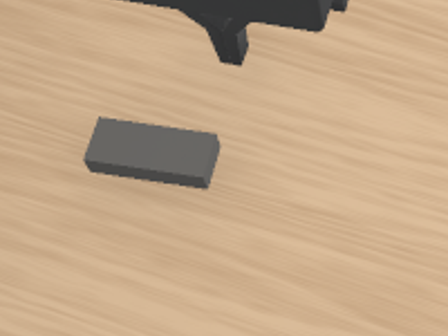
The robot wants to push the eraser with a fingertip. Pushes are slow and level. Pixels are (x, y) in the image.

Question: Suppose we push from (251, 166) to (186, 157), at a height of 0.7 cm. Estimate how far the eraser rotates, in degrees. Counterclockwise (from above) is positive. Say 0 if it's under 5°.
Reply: 0
